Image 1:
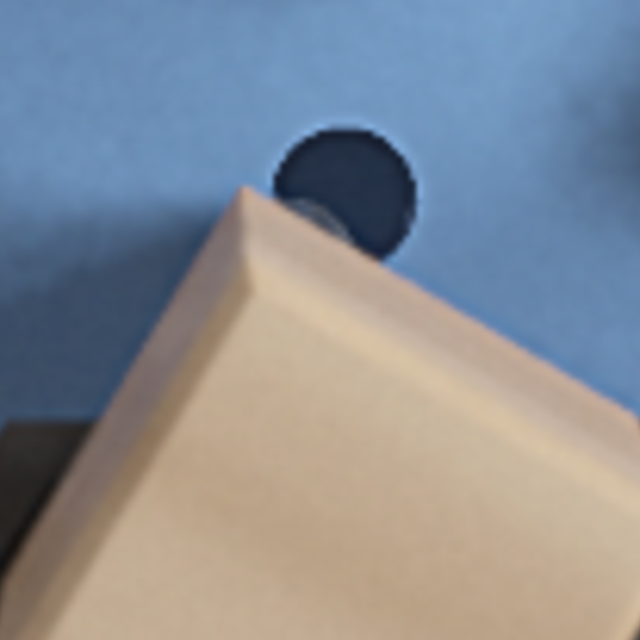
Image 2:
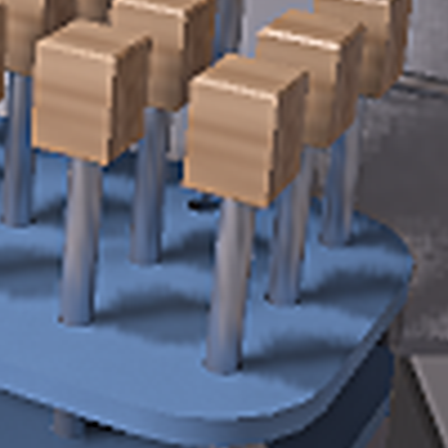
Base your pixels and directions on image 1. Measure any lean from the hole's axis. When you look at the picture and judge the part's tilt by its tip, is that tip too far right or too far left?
The tip is too far left.
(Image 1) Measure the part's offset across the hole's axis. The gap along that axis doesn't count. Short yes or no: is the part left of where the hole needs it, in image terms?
Yes
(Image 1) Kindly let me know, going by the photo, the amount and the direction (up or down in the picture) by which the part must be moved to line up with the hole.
Up, 2.2 mm
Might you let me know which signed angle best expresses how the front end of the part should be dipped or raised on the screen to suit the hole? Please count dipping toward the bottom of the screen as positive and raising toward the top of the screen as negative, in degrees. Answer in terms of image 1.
-4°
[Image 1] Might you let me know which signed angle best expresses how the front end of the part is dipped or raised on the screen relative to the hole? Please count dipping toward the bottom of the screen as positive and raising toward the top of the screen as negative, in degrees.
+4°
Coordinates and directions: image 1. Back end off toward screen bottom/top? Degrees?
Toward screen top, 4°
